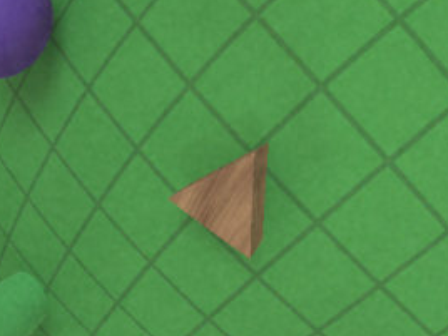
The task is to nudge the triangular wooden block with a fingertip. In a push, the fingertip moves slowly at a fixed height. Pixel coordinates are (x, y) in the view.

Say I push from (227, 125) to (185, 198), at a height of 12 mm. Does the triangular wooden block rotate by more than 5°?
Yes
